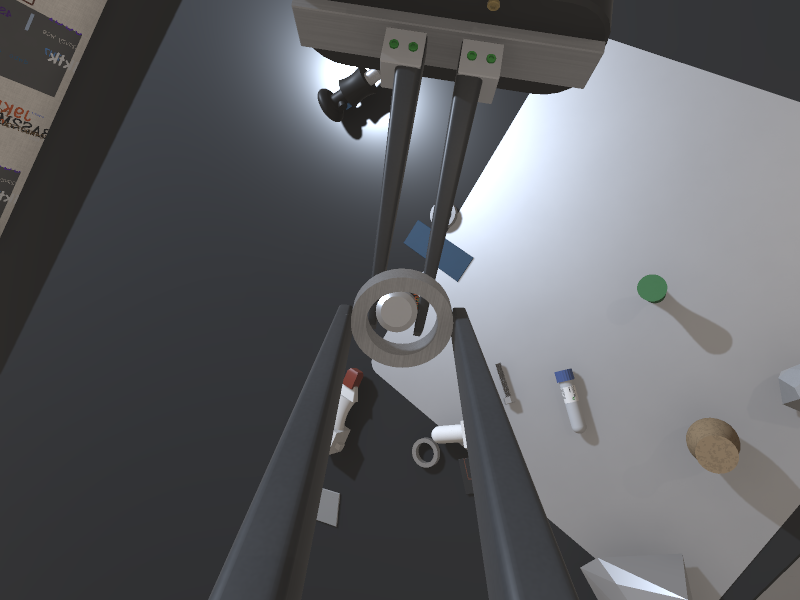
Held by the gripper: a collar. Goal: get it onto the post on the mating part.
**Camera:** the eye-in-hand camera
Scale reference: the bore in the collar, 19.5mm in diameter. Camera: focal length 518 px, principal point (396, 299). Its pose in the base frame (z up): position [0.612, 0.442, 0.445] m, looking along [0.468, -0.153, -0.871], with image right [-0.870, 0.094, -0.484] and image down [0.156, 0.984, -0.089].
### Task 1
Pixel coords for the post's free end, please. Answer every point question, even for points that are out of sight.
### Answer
(396, 311)
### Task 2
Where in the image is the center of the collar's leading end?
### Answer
(402, 313)
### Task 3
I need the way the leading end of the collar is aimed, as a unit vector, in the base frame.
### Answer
[0.33, -0.56, -0.75]
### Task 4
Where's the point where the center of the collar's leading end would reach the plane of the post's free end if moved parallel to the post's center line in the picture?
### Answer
(404, 309)
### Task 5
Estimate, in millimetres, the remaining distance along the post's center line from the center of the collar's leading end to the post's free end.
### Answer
Hard to tell when looking along the axis: about 30 to 49 mm. A side view would settle it.
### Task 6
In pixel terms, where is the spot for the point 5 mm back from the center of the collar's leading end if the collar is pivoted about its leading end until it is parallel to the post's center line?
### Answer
(401, 314)
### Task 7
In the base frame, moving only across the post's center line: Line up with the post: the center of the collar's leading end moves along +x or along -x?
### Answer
+x
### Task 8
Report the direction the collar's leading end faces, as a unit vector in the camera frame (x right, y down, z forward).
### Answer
[0.02, -0.44, 0.90]
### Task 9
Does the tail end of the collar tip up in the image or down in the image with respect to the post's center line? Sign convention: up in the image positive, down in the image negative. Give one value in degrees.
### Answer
-25
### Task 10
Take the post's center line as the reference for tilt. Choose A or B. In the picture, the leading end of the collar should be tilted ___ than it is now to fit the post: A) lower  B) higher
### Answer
A
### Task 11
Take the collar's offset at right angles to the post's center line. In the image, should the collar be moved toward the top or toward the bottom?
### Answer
Bottom
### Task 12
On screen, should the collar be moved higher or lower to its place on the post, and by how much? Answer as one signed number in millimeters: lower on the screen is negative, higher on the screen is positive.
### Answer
-1 mm
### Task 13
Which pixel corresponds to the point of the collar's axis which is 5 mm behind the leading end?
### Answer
(401, 322)
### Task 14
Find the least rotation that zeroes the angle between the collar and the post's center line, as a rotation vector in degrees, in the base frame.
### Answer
[22, -2, 11]
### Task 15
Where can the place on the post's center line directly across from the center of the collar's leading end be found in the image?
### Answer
(392, 317)
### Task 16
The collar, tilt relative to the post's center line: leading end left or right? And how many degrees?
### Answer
Left, 1°
